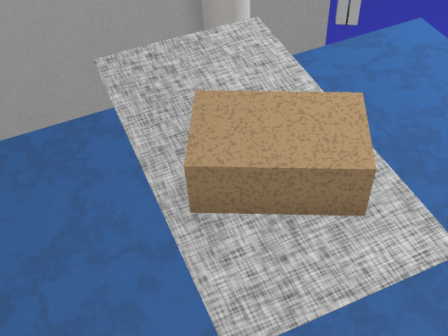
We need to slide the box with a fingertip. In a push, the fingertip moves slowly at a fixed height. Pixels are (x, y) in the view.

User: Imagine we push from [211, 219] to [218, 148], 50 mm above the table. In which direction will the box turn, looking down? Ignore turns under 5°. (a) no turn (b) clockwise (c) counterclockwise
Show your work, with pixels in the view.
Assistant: In the view, it goes mostly up.
The center of mass is at [277, 151]. Projected to the push's height, it's at [278, 145].
The push's line passes left of the center of mass.
Pushing up, left of the center of mass, turns it clockwise.
Answer: b
